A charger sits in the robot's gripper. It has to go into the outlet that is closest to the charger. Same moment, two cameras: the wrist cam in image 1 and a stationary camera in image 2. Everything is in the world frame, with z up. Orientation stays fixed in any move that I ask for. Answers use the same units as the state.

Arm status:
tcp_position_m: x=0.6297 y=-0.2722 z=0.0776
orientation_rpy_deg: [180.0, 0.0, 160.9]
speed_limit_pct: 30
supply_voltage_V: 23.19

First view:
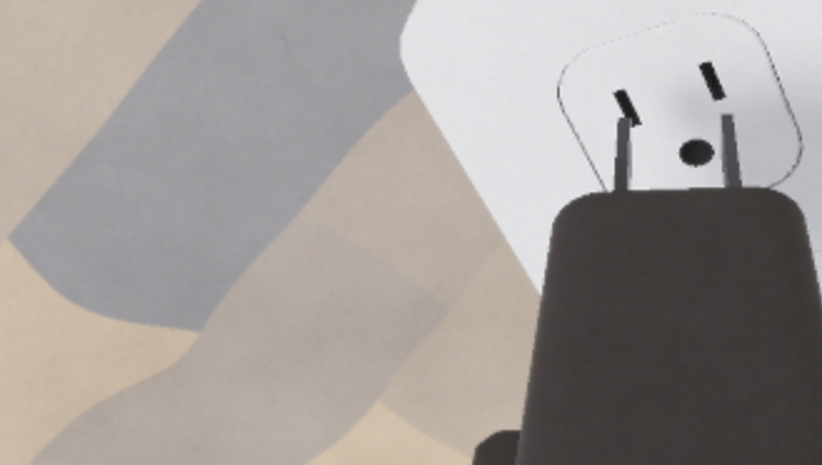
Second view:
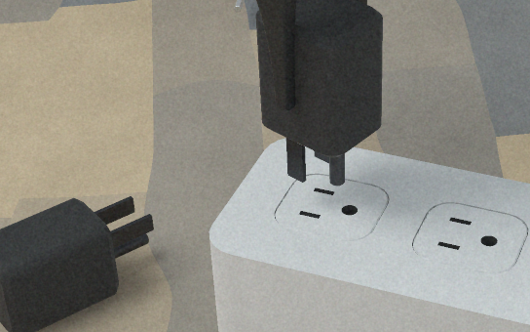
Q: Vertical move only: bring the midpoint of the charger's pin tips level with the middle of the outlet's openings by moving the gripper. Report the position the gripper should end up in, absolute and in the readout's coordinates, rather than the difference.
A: x=0.6297 y=-0.2722 z=0.0662
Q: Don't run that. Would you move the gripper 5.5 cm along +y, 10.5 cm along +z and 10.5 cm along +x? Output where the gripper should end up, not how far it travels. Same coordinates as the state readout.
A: x=0.7347 y=-0.2172 z=0.1826
